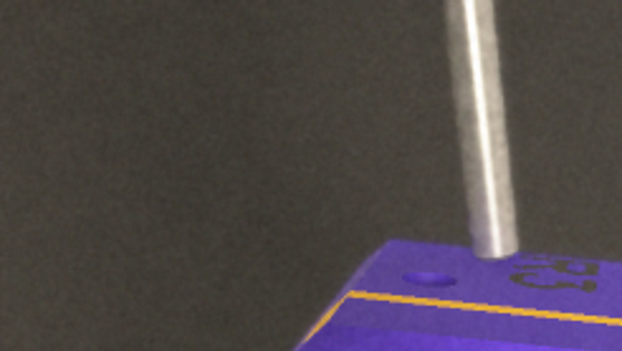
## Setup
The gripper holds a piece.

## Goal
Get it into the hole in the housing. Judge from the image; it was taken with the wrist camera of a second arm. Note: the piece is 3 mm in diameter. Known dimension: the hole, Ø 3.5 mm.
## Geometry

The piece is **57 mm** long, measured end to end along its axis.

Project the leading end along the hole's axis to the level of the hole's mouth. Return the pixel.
(495, 262)
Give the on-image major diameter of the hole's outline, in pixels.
57 px
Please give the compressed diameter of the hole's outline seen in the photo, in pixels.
14 px
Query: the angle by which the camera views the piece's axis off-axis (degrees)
77 degrees
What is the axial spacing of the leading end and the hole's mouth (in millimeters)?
0.4 mm
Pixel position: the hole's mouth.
(429, 279)
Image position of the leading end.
(496, 256)
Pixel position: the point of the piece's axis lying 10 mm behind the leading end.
(477, 92)
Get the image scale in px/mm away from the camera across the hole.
3.9
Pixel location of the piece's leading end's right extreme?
(519, 253)
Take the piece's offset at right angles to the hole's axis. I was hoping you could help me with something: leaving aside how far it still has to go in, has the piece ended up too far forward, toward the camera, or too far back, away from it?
back
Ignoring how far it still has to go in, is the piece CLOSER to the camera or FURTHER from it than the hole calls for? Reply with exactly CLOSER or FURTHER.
FURTHER
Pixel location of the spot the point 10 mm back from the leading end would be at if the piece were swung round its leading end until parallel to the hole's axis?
(508, 91)
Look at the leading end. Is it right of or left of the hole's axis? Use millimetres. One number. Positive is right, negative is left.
4.1
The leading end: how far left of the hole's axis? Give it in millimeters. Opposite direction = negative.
-4.1
